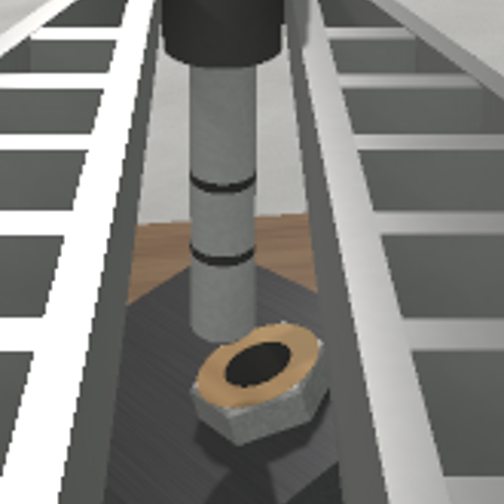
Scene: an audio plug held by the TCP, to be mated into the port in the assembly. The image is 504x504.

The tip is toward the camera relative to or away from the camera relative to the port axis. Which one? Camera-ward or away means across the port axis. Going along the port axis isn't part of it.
toward
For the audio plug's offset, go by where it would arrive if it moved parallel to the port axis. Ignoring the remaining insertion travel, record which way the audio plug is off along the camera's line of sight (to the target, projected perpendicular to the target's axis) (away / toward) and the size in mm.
Toward, 1.1 mm
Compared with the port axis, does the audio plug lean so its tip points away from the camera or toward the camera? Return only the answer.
away
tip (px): (222, 330)
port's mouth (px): (257, 364)
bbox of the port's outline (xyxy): [224, 342, 291, 387]
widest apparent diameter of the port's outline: 71 px
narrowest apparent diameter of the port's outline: 39 px
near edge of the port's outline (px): (264, 383)
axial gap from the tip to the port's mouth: 5.3 mm
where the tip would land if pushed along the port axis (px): (239, 378)
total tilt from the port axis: 18.6°
